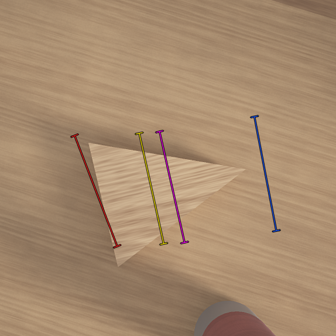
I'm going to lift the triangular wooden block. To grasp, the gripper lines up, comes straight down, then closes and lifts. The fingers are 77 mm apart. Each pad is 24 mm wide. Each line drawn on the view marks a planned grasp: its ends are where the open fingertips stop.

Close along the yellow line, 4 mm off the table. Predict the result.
It's held firmly, and lifts cleanly.
